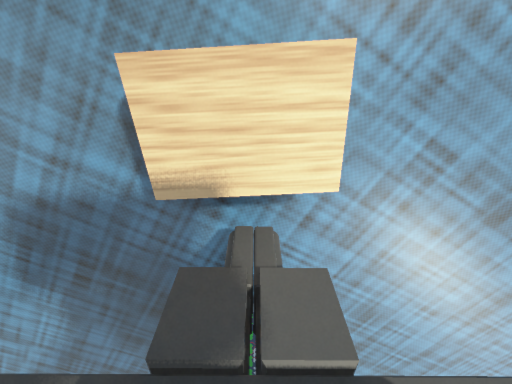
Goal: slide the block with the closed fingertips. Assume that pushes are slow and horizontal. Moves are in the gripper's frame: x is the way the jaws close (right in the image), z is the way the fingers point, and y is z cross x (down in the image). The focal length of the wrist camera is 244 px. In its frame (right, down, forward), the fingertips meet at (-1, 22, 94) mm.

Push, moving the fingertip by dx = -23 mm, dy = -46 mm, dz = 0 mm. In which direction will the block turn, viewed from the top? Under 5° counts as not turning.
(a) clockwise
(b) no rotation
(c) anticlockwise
a
